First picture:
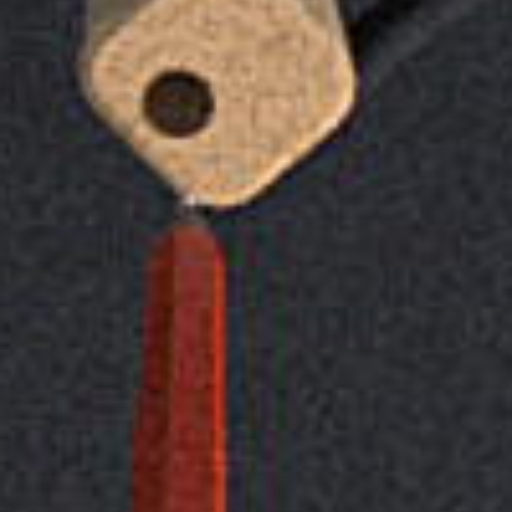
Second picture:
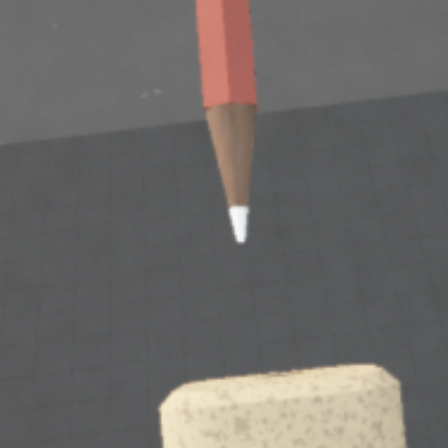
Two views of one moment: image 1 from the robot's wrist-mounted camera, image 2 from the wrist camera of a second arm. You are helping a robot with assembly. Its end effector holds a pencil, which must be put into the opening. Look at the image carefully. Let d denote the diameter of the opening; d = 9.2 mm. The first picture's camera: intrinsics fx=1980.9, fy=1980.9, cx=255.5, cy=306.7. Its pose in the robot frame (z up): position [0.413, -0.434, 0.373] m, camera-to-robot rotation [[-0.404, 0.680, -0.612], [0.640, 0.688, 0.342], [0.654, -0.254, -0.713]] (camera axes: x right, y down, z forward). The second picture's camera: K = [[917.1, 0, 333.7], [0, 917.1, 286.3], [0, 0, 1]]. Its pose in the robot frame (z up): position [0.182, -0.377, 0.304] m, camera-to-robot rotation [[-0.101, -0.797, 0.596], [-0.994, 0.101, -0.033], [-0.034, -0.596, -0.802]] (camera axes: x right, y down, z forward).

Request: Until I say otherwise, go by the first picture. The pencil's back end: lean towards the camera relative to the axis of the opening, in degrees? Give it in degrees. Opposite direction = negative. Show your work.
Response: Leading end at (187, 199)
50 mm back along its center line: (181, 386)
If it were straight, that would be at (189, 394)
The difference has a component of 7.7 px towards the camera
At about 9.45 px/mm, that's 7.7 / 9.45 = 0.8 mm
Its back end leans asin(0.8 / 50) = 1° that way, so its leading end points away from the camera
Answer: 1
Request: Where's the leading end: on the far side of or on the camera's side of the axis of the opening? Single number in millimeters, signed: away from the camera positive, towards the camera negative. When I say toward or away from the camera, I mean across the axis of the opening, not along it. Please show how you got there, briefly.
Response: The first picture: leading end at (187, 199), opening at (178, 104)
The second picture: leading end at (241, 241), opening at (287, 374)
Let g be the gap along the axis, d the offset away from the first picture's camera, and s the offset to the right in the first picture
s ≈ 1.1 mm
In the first picture it looks 11.1 mm out along the axis: 0.32 g + 0.95 d - 0.01 s = 11.1
In the second picture it looks 19.2 mm out along the axis: 1.0 g + 0.03 d - 0.04 s = 19.2
Solving: g = 19.1 mm, d = 5.3 mm
Answer: 5.3
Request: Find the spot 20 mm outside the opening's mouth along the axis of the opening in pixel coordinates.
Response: (178, 160)
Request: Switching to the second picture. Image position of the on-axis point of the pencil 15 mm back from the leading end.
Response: (233, 136)
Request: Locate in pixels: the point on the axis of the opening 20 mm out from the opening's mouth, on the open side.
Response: (272, 230)
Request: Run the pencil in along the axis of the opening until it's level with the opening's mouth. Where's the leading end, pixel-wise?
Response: (254, 376)
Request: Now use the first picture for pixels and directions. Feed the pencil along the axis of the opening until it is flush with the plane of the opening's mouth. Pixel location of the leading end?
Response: (187, 143)
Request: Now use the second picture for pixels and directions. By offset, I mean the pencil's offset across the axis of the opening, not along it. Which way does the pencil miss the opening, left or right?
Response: left
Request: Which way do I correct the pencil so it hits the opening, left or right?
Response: right
